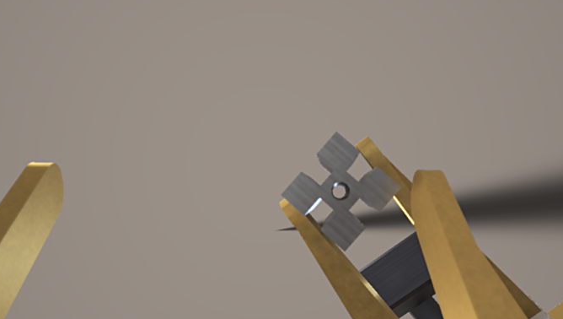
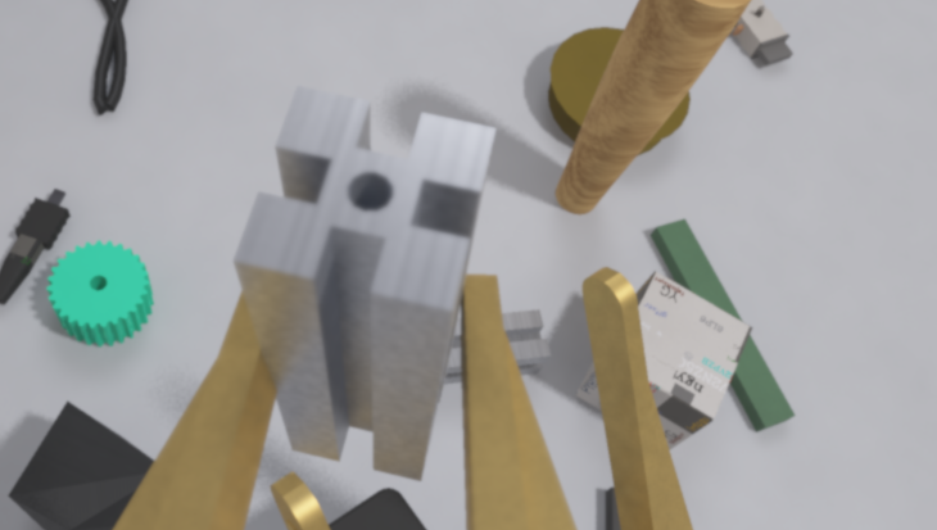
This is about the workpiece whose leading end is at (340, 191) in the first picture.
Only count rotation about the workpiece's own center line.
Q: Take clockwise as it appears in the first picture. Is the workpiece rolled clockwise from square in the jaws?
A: no

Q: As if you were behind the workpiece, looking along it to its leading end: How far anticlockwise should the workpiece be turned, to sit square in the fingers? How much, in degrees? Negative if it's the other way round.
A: 12
